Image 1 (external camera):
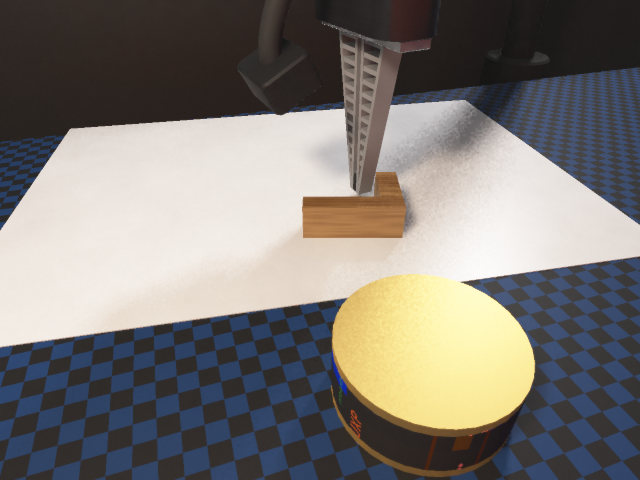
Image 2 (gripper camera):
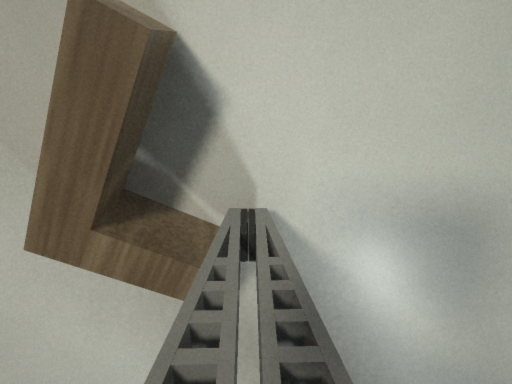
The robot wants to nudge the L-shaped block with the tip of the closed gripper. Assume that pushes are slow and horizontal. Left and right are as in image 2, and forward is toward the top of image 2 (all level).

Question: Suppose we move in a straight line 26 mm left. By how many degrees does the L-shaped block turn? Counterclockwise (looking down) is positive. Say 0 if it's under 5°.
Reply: -21

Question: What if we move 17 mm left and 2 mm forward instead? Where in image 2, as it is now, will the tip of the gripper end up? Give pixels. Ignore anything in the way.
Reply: [201, 218]

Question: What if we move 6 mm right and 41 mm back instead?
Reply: [263, 300]

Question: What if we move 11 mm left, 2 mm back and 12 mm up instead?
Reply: [215, 248]

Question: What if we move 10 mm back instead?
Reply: [248, 244]
